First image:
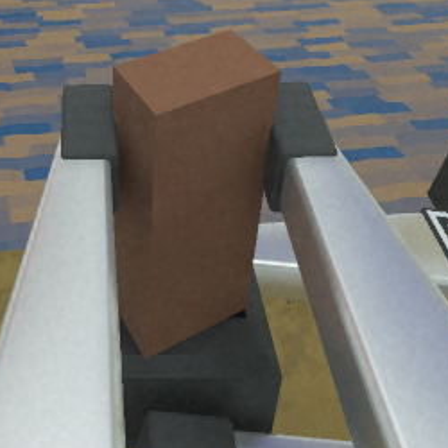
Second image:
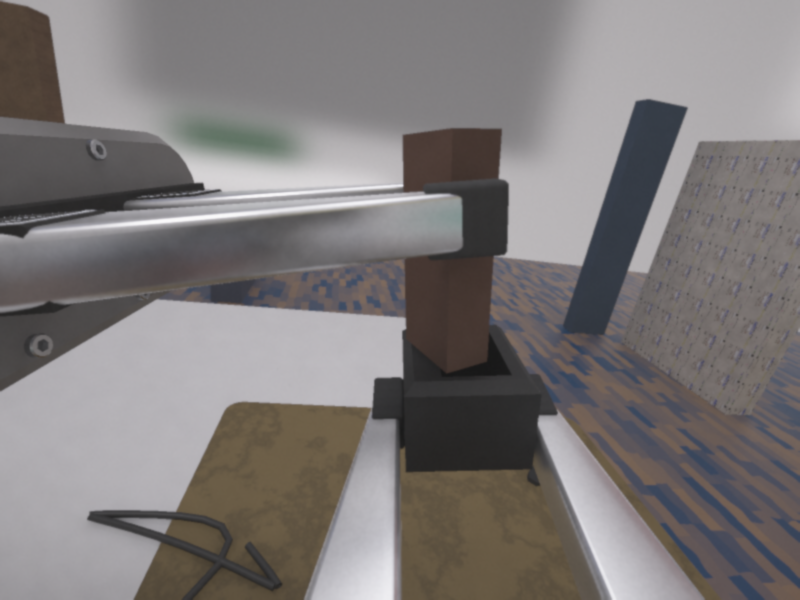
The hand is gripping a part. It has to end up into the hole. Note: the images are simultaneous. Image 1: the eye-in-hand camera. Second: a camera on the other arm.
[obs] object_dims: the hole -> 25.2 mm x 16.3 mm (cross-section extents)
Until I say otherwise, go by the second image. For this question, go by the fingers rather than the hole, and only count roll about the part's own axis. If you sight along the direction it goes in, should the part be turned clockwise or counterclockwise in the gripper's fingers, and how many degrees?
Clockwise, 26 degrees
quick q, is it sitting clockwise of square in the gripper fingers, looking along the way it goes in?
no
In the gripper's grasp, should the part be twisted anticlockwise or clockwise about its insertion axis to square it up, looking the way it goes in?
Clockwise
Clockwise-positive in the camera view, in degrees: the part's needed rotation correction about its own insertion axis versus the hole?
26°
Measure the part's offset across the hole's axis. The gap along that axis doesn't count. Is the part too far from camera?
No
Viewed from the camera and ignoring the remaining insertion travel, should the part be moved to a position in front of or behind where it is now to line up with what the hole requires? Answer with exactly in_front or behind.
behind
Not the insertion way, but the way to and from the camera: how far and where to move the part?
2 mm farther from the camera
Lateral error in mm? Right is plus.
-6 mm
